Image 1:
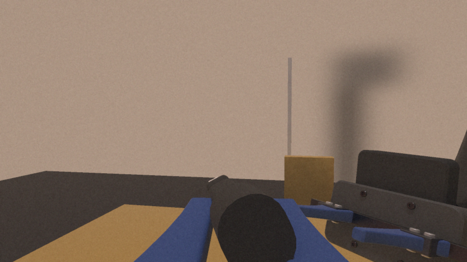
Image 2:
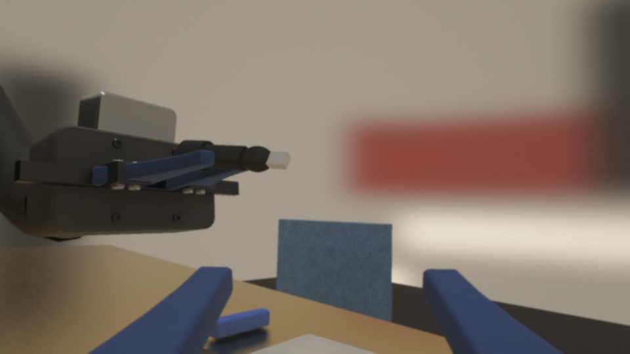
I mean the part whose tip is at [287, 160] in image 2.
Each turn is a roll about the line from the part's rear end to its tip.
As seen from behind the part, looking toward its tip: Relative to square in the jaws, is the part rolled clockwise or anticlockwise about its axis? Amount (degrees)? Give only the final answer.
27° anticlockwise
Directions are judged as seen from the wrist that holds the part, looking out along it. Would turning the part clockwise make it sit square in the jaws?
yes
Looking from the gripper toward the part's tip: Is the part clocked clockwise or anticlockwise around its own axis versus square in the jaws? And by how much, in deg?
27° anticlockwise
